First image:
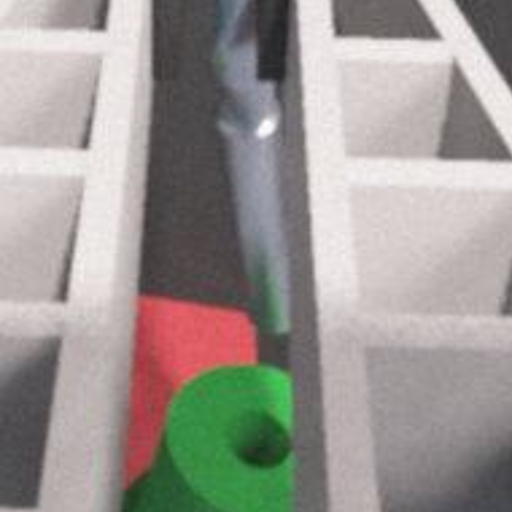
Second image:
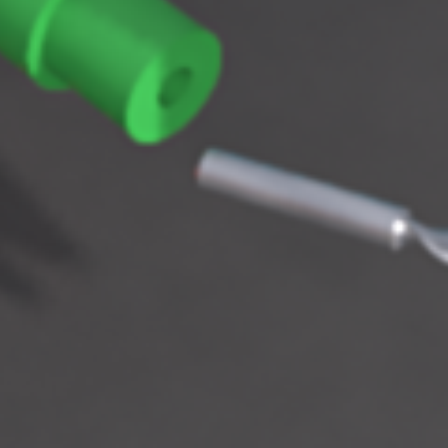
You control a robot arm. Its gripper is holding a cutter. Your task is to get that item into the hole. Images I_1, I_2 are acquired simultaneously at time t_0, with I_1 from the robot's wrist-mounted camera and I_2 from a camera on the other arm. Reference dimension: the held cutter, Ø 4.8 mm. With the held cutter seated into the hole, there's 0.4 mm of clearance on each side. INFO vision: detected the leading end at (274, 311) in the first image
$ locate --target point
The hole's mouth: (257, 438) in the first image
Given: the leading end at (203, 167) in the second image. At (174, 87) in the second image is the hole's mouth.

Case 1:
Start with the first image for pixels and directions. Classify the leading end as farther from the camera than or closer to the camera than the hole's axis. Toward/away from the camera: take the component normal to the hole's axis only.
farther

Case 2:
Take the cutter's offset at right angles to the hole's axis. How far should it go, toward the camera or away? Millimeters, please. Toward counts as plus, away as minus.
+7.0 mm
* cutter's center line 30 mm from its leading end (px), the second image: (444, 243)
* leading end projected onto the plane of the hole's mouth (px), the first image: (255, 365)
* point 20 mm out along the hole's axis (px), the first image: (321, 266)

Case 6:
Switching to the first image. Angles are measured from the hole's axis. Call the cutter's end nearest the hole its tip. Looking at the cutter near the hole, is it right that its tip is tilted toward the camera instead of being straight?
No

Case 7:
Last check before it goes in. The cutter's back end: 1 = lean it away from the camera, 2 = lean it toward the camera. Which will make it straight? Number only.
1
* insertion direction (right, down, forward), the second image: [-0.65, -0.54, 0.54]
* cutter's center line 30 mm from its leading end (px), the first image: (239, 62)

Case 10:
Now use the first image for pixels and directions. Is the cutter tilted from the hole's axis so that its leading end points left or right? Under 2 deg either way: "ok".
right

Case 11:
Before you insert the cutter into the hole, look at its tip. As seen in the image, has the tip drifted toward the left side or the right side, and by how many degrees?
The right side, 15 degrees
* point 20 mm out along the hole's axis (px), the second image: (296, 179)
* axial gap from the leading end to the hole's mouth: 6.7 mm
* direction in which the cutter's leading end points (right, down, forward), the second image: [-0.86, -0.29, 0.42]
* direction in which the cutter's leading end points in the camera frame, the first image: [0.11, 0.74, 0.66]
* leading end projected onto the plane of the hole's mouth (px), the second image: (164, 136)
